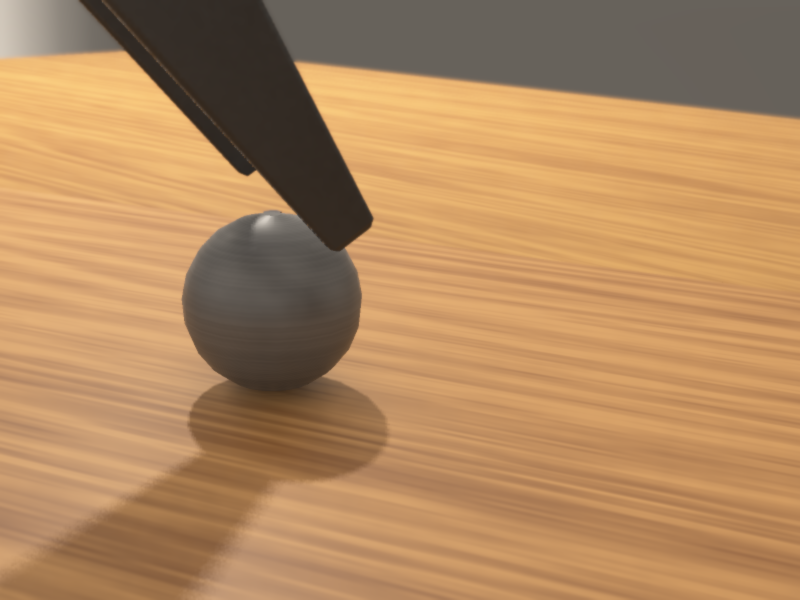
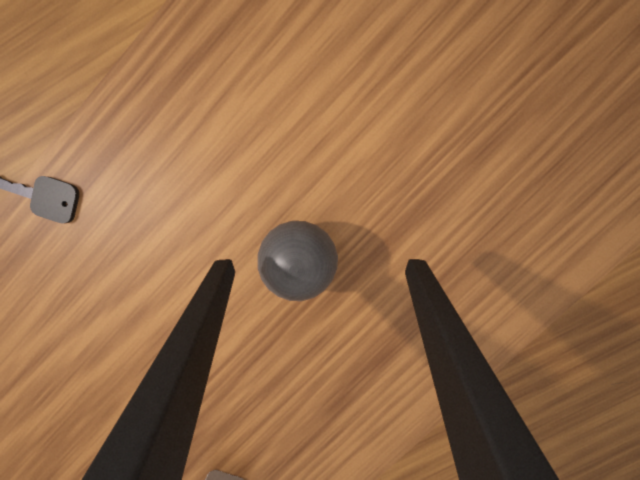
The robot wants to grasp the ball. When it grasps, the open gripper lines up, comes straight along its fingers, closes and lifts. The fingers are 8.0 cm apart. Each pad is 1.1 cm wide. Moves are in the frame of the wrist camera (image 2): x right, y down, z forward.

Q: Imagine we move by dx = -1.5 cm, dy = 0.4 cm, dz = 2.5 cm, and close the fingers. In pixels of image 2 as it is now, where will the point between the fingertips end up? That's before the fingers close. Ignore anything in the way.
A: [292, 268]

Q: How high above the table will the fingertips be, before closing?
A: 2.8 cm

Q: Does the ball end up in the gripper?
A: Yes.

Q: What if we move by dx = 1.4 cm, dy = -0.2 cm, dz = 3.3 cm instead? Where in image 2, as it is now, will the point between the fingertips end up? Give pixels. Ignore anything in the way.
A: [344, 256]

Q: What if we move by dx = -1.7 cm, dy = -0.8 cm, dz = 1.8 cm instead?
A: [288, 247]

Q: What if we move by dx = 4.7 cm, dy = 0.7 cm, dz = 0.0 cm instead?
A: [422, 280]
